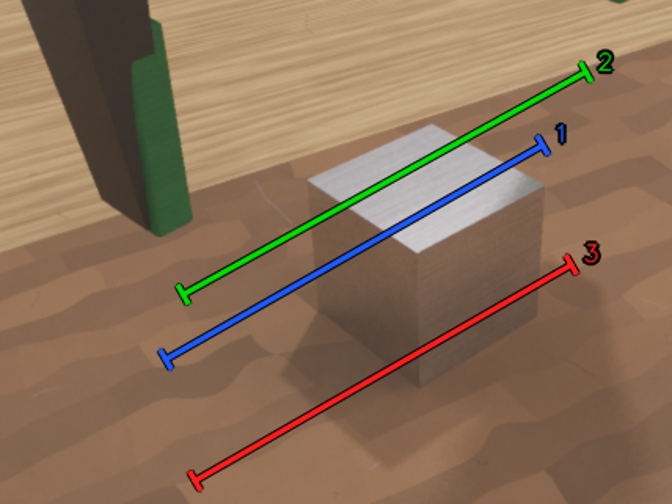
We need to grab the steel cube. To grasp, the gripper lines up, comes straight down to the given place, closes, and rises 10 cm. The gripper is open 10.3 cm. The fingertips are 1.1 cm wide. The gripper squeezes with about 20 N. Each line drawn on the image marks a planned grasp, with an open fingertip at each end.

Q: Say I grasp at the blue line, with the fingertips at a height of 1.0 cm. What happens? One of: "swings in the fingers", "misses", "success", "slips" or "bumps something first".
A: success
